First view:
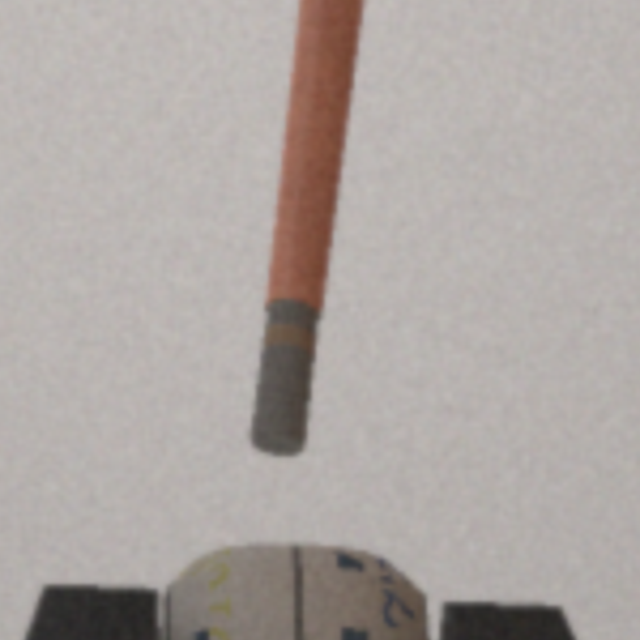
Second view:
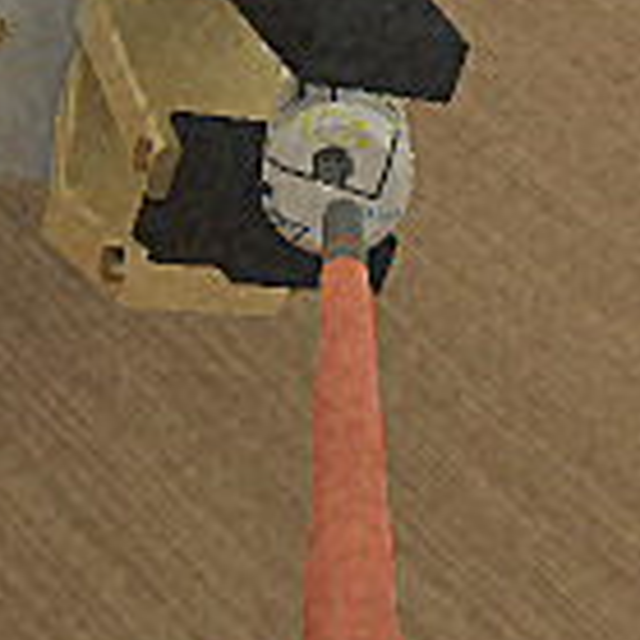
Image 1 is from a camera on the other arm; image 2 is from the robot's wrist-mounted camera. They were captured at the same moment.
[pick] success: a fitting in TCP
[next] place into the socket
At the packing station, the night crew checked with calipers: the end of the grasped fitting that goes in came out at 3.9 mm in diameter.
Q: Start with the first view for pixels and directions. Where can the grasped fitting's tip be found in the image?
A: (277, 445)
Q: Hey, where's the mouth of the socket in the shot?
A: (264, 565)
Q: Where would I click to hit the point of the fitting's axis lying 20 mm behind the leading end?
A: (307, 198)
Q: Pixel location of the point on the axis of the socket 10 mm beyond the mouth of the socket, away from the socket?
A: (262, 411)
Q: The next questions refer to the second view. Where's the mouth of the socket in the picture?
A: (332, 167)
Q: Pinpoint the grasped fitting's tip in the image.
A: (343, 214)
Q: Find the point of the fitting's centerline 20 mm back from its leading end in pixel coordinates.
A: (345, 350)
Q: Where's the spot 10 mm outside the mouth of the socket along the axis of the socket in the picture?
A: (332, 209)
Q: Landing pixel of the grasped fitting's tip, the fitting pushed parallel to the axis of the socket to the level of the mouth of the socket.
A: (342, 180)
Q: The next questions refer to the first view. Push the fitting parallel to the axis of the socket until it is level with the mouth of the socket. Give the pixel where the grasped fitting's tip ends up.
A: (279, 572)
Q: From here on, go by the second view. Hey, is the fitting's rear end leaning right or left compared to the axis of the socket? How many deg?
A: 0 degrees
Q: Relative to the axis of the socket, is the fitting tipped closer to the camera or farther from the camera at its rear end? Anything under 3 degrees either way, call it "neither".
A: Farther
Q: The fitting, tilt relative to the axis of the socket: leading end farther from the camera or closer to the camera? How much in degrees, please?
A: 9 degrees closer
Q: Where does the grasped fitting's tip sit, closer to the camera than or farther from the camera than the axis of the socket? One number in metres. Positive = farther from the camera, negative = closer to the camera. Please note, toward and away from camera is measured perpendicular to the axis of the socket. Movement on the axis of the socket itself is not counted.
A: 0.0014
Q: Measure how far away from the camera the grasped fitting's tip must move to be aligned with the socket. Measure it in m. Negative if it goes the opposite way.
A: -0.0014
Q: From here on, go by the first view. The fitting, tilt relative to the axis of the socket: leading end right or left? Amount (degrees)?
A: 8 degrees left
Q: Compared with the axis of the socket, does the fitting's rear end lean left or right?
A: Right
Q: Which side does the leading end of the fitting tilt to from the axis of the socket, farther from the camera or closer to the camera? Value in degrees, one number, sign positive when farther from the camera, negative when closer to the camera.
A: -3
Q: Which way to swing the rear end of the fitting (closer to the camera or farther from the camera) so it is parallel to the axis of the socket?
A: Closer
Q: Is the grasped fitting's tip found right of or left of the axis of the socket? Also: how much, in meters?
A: 0.0009 m right
